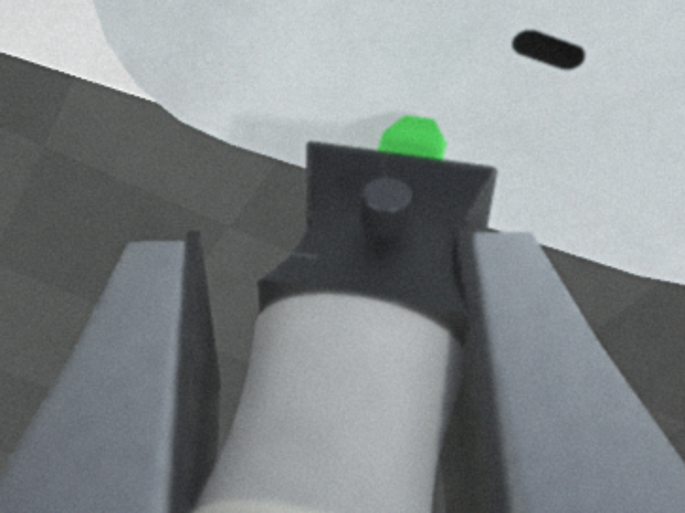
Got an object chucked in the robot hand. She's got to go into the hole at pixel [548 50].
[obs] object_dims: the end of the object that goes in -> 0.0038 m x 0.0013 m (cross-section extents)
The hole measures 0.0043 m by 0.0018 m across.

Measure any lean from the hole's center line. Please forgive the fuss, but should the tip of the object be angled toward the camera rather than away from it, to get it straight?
Yes

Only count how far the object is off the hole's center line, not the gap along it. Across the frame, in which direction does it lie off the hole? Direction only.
left

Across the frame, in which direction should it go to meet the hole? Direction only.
right

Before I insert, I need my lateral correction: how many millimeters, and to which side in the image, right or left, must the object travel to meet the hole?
7 mm, right

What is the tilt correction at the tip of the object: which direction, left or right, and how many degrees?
Left, 7.9°

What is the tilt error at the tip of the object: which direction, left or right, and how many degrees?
Right, 7.9°

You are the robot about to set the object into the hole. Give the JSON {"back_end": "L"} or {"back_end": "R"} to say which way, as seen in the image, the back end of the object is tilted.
{"back_end": "L"}

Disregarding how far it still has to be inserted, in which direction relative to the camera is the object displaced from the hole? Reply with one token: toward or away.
away

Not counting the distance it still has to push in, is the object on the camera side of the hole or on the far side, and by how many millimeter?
On the far side, 3 mm.

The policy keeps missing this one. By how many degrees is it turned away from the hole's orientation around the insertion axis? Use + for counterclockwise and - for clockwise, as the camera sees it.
20.6°

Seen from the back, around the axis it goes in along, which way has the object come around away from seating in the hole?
Counterclockwise

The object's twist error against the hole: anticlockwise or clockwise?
The twist error is anticlockwise.
